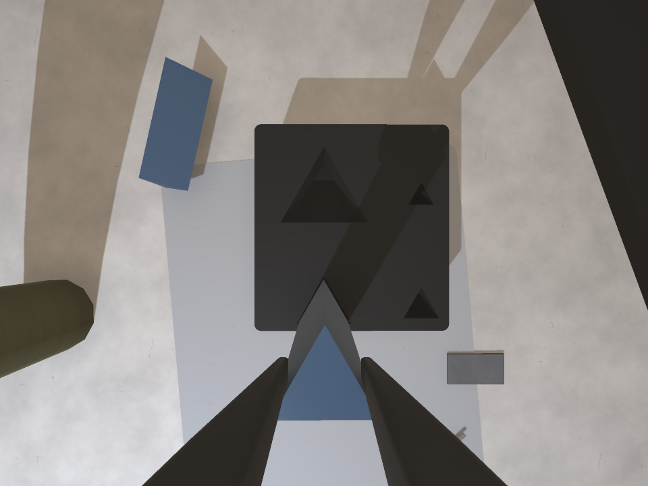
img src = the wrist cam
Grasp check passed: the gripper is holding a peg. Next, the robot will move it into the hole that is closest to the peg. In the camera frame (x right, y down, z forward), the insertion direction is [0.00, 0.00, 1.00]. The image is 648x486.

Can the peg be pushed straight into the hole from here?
Yes. It's lined up and straight, so guide it straight in.
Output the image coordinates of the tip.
(323, 307)
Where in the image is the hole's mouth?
(324, 308)
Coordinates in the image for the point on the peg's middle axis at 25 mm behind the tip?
(323, 316)
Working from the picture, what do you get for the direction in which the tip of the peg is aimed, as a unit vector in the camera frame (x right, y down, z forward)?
[-0.01, 0.00, 1.00]
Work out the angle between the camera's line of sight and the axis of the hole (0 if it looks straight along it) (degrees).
14.6°
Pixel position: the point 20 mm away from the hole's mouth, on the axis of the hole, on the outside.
(324, 315)
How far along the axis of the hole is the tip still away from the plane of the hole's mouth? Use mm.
Unclear when looking along the axis: about 0 to 19 mm. A look from the side would help.
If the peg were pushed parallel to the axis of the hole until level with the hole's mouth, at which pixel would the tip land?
(323, 307)
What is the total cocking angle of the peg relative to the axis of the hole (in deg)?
0.3°
